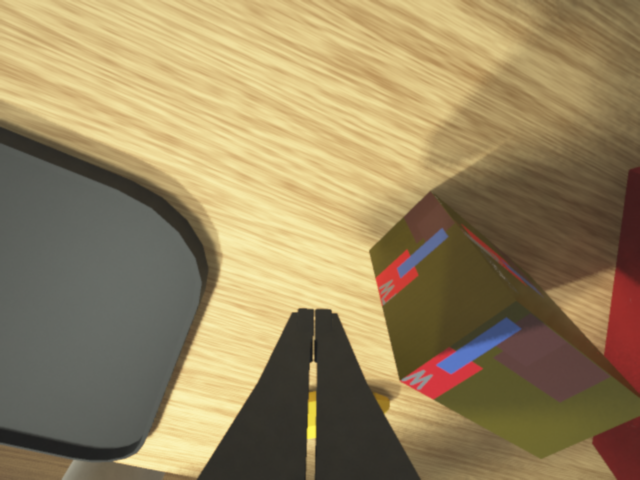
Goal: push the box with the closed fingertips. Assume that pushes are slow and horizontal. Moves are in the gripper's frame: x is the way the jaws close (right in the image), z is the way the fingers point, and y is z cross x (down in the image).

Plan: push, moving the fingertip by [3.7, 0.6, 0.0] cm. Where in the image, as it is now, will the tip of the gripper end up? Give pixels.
[417, 333]

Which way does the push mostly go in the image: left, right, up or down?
right

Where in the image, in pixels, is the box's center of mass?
[481, 313]

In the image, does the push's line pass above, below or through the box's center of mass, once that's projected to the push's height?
Through it

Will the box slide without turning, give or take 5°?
Yes.
